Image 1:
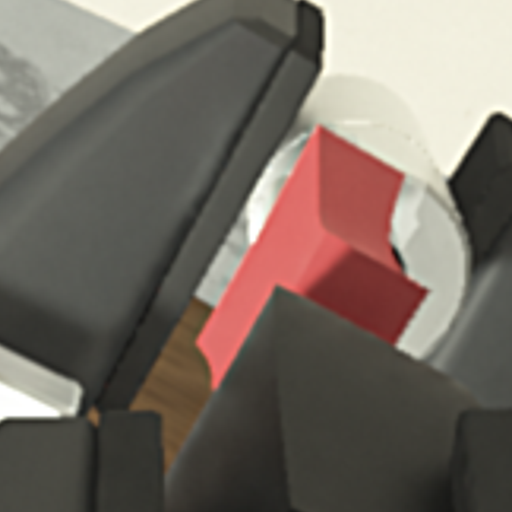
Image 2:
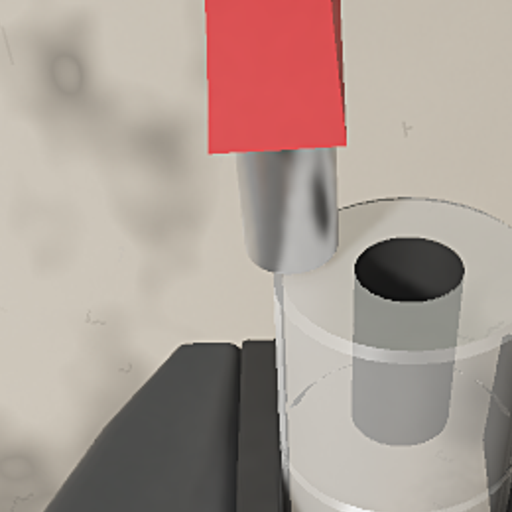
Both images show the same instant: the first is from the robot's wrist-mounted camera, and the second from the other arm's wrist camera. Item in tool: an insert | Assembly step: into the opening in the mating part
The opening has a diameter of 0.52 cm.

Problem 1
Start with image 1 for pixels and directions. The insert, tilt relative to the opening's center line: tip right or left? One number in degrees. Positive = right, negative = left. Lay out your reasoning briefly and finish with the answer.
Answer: Tip at (296, 211)
30 mm back along its center line: (302, 412)
If it were straight, that would be at (330, 410)
The difference has a component of 27.4 px left
At about 22.81 px/mm, that's 27.4 / 22.81 = 1.2 mm
Its rear end leans asin(1.2 / 30) = 2° that way, so its tip points right
Answer: 2
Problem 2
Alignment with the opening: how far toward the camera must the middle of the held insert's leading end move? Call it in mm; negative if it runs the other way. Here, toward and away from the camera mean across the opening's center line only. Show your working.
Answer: Image 1: tip at (296, 211), opening at (363, 278)
Image 2: tip at (292, 246), opening at (409, 268)
Let g be the gap along the axis, d the offset away from image 1's camera, and s the offset to the right in image 1
s ≈ -3.0 mm
In image 1 it looks -4.7 mm out along the axis: 0.32 g + 0.95 d + 0.04 s = -4.7
In image 2 it looks 0.8 mm out along the axis: 0.82 g - 0.38 d + 0.43 s = 0.8
Solving: g = 0.3 mm, d = -4.9 mm
Answer: -4.9
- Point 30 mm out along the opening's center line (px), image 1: (416, 492)
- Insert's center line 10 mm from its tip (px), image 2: (277, 38)
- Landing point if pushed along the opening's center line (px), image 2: (292, 250)
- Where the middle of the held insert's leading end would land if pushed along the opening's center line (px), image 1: (296, 210)
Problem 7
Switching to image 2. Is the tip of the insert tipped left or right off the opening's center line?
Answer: Right
